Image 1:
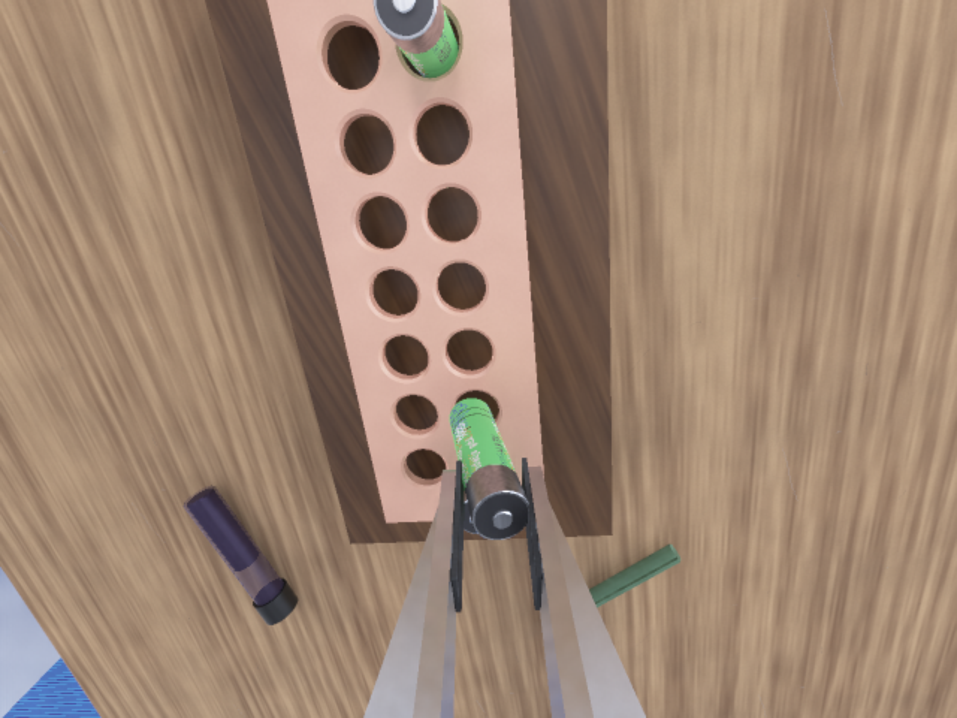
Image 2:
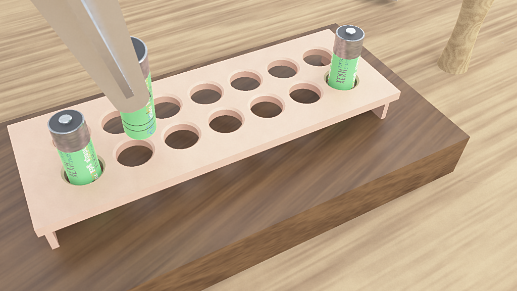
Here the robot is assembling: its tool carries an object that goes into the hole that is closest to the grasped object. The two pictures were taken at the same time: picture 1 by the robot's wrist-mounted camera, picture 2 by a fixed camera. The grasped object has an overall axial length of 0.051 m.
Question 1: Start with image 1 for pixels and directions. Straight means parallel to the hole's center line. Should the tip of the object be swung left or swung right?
It should be swung right.
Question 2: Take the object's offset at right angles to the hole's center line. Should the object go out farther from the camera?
Yes
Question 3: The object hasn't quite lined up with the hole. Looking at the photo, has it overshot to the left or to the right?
It has overshot to the left.
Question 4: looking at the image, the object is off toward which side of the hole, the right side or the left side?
the left side
